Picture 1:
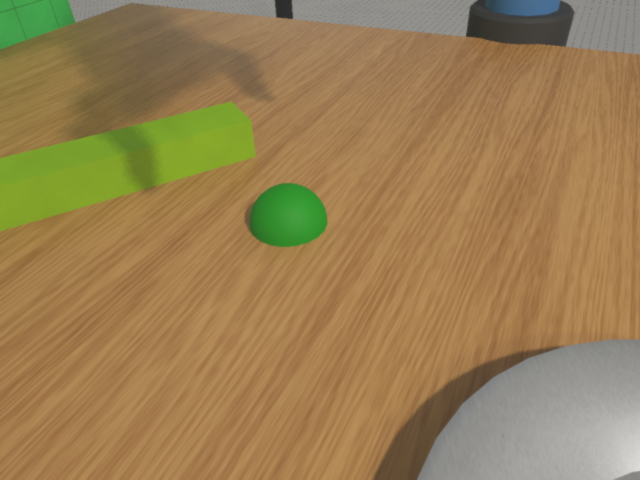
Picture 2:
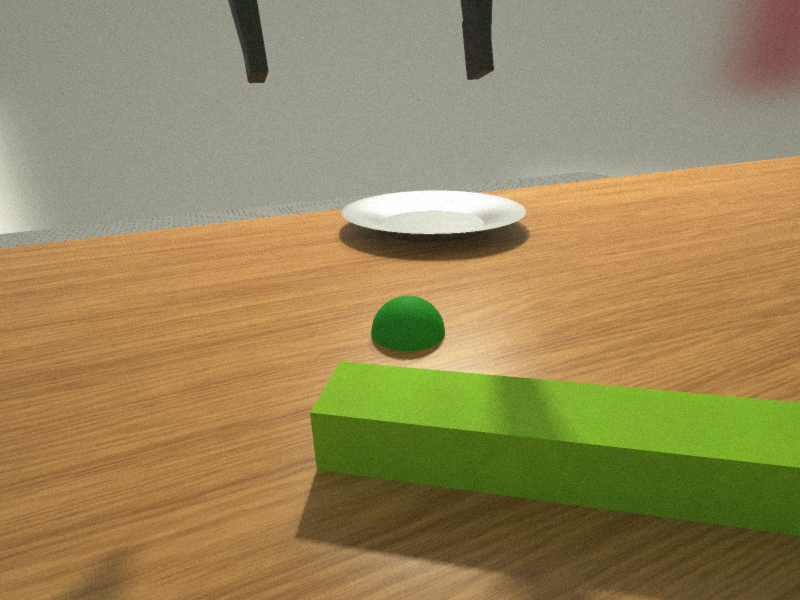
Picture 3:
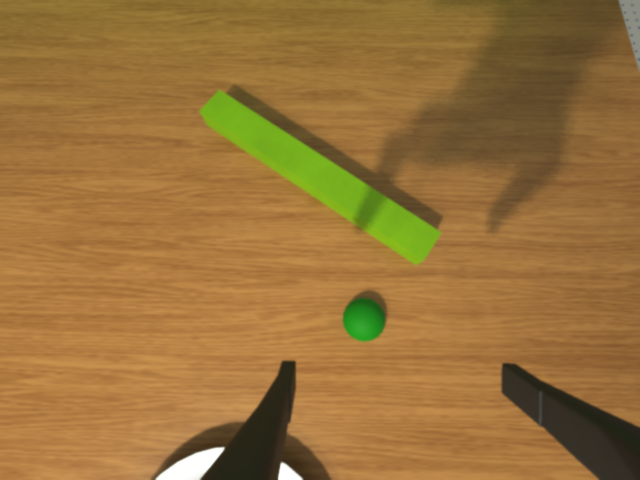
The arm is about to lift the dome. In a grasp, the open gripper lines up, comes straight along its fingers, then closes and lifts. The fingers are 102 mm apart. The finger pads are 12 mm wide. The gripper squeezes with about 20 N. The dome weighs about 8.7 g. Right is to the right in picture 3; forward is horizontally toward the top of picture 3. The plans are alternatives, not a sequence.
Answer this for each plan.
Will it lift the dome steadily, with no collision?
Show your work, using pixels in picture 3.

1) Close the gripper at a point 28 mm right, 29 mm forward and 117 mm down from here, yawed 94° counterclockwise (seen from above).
Open fingertips: (389, 261) and (403, 380)
Their height above the table: 3 mm
Way in: a finger hits the plastic bar at (408, 250).
Answer: No.

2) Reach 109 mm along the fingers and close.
Open fingertips: (306, 318) and (426, 319)
Their height above the table: 15 mm
Way in: clear.
The fingers overlap it by 4 mm from their tips.
They meet a corner or a slope.
That's too steep for friction to hold.
Answer: No.
